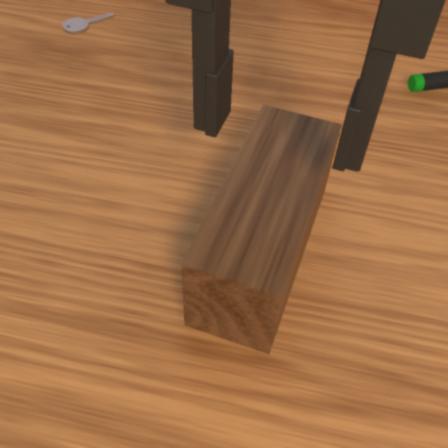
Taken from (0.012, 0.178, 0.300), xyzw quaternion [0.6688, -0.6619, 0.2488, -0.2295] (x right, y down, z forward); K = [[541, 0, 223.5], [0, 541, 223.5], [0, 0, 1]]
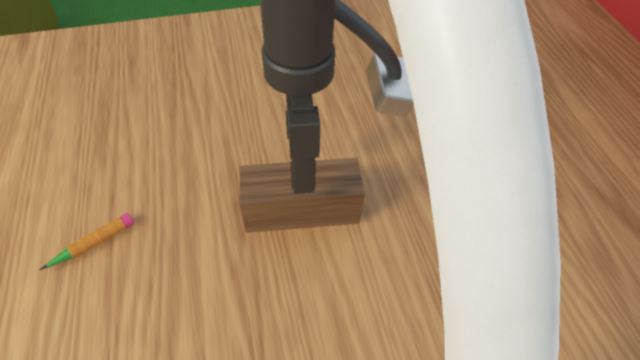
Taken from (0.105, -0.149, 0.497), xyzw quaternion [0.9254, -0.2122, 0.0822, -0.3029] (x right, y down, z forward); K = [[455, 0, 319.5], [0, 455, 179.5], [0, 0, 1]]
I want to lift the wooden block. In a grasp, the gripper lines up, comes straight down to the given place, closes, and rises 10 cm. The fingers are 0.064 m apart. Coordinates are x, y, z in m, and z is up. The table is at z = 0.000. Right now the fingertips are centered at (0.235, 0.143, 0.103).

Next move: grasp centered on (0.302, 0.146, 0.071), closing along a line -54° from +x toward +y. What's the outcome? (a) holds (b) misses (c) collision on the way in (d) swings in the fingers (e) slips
b
